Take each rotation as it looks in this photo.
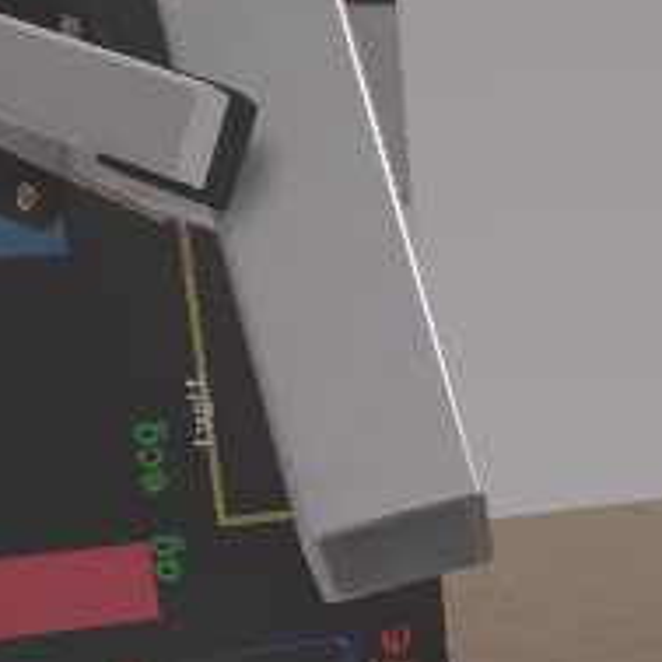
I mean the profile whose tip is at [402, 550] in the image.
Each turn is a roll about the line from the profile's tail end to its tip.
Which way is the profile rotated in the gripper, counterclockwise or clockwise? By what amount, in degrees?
Clockwise, 28 degrees
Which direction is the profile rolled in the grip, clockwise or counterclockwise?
Clockwise
